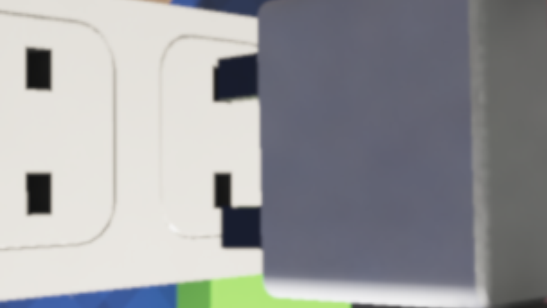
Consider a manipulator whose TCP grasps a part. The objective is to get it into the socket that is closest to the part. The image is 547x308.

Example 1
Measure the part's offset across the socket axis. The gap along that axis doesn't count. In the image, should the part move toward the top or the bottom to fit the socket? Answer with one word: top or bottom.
top

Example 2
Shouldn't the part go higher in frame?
Yes

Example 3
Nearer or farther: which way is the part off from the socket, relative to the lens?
Farther

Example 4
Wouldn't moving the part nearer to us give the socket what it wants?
Yes

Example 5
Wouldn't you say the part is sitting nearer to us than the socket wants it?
No
